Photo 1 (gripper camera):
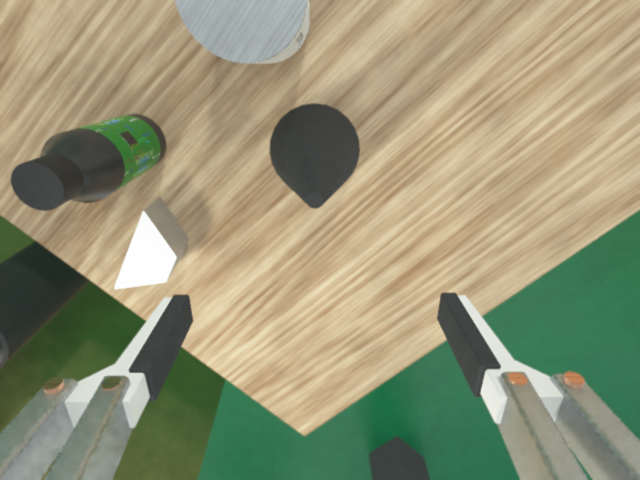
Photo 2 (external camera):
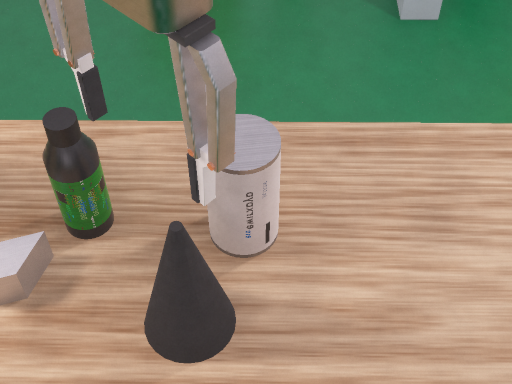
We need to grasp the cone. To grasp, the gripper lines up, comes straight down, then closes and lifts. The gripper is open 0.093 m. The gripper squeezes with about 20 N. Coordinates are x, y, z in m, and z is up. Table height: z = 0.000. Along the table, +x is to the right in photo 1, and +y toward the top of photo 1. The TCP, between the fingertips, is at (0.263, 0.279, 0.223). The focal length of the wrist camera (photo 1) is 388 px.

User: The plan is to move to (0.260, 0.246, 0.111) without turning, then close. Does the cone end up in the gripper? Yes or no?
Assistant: No

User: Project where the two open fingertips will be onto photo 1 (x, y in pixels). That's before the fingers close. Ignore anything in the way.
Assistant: (242, 254) and (380, 253)
